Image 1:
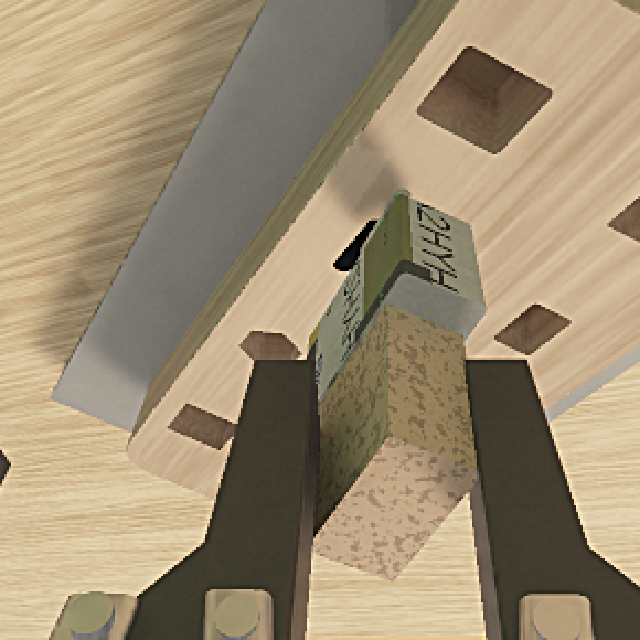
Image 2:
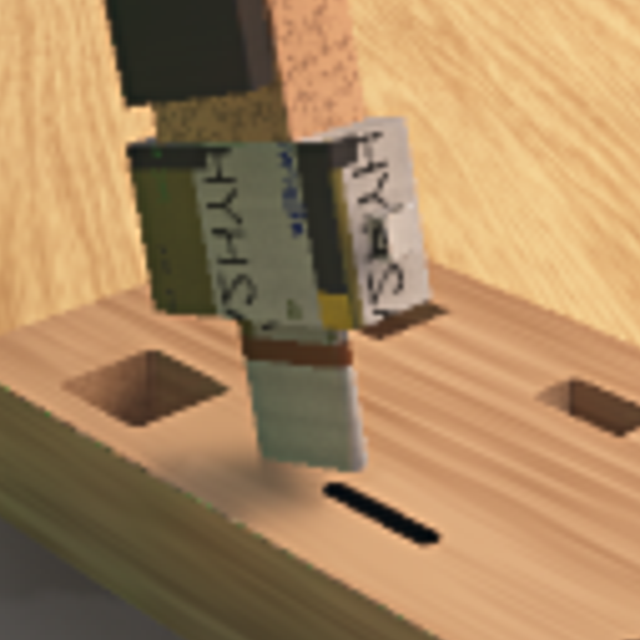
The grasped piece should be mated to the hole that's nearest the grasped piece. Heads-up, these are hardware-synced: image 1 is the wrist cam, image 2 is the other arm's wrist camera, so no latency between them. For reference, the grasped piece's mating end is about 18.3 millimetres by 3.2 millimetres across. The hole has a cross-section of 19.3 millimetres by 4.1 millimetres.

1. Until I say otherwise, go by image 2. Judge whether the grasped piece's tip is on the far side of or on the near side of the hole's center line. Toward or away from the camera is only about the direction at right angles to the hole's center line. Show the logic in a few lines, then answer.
Image 2: tip at (313, 461), hole at (379, 512)
Image 1: tip at (385, 222), hole at (359, 246)
Let g be the gap along the axis, d the offset away from image 2's camera, and s the offset to the right in image 2
s ≈ -8.7 mm
In image 2 it looks 6.2 mm out along the axis: 0.86 g + 0.51 d + 0.01 s = 6.2
In image 1 it looks 4.3 mm across the axis (right is positive): 0.92 d + 0.39 s = 4.3
Solving: g = 2.4 mm, d = 8.4 mm
Answer: far side
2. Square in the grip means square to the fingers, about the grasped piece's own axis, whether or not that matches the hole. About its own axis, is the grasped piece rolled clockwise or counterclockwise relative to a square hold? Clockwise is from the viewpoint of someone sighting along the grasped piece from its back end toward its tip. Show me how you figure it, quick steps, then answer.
Across its tip, its midline runs from (305, 465) to (321, 457)
Square in the fingers, that would run from (310, 465) to (316, 457)
So it's rolled about 29° clockwise
Answer: clockwise
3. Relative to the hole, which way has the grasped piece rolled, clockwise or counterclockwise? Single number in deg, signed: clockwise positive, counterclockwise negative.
-3
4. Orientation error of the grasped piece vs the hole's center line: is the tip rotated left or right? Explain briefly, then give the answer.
Tip at (313, 461)
30 mm back along its center line: (276, 234)
If it were straight, that would be at (318, 244)
The difference has a component of 43.7 px left
At about 8.11 px/mm, that's 43.7 / 8.11 = 5.4 mm
Its back end leans asin(5.4 / 30) = 10° that way, so its tip points right
Answer: right
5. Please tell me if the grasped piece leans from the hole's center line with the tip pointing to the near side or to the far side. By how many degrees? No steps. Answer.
10° to the near side
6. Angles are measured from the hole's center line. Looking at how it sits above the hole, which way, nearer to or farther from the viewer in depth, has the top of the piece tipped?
Away from the viewer
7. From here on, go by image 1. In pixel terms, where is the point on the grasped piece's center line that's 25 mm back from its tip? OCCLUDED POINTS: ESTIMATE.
(386, 300)
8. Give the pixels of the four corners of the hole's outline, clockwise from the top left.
(372, 216), (389, 225), (346, 274), (330, 266)
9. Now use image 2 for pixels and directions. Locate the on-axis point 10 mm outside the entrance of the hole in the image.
(383, 442)
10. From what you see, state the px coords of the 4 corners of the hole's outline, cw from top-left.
(315, 489), (338, 479), (446, 536), (424, 548)
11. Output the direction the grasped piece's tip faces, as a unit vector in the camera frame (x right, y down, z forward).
[0.15, 0.93, 0.33]
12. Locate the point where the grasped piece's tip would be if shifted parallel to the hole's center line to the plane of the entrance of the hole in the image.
(313, 477)
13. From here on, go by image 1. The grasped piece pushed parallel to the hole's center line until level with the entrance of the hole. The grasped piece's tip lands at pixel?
(386, 214)
